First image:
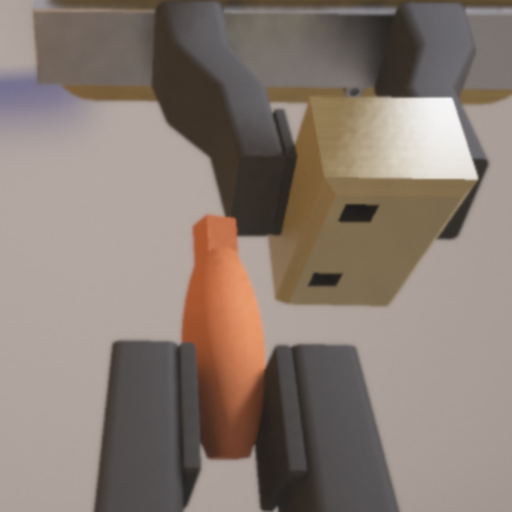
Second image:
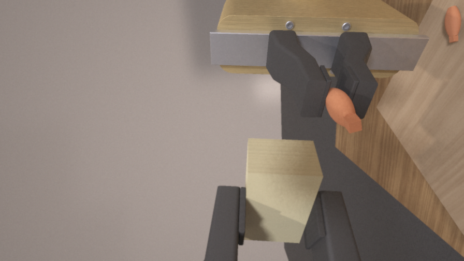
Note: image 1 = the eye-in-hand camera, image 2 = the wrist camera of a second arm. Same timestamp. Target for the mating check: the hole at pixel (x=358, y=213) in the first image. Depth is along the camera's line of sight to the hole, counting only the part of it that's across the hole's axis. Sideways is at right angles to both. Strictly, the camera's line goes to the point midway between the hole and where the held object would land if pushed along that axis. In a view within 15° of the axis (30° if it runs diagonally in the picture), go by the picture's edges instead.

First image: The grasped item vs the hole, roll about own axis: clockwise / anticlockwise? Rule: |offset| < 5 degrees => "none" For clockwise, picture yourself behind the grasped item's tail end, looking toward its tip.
Clockwise

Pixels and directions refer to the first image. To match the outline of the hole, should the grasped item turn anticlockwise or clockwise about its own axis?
Anticlockwise

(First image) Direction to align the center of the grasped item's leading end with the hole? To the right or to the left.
Right

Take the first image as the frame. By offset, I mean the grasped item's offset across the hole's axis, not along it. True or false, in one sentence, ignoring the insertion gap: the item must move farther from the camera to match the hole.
True, it must move farther from the camera.

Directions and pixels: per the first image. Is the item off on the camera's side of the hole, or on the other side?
the camera's side

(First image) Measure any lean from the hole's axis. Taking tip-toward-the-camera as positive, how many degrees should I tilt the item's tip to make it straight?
-10 degrees

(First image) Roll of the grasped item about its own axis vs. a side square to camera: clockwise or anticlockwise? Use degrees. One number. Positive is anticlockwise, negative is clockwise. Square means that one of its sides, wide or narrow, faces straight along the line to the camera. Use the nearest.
-28

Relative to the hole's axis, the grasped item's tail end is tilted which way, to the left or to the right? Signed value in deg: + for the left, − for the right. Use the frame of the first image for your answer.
1

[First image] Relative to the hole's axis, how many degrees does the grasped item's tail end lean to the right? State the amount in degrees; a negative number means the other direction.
-1

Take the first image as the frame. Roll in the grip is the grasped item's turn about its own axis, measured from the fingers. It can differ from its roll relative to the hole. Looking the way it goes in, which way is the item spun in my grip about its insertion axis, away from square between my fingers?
Clockwise
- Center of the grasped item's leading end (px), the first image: (213, 221)
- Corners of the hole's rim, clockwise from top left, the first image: (345, 203), (380, 204), (370, 222), (337, 222)
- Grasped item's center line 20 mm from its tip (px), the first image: (222, 354)
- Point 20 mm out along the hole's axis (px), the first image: (381, 327)
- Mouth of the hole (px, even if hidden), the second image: (290, 150)
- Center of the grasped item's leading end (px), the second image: (355, 127)
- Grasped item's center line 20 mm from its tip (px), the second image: (338, 105)
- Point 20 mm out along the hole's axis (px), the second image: (285, 119)
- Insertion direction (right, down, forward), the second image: [-0.06, 0.64, -0.77]
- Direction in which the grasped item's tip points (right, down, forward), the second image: [-0.03, 0.50, -0.87]
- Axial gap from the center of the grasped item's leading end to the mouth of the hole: 6.8 mm
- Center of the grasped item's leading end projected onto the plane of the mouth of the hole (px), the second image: (361, 138)
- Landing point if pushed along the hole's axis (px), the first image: (211, 184)
